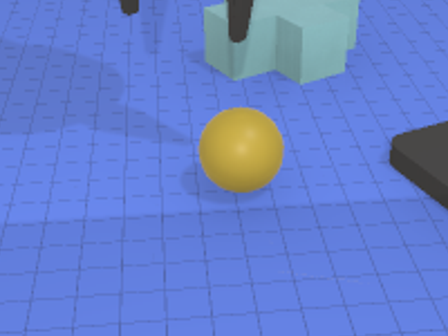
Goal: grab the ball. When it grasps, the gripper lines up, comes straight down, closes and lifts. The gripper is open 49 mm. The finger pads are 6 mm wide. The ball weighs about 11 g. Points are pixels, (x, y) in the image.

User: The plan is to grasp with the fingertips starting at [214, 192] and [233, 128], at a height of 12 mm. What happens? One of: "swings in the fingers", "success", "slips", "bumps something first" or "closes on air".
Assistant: success
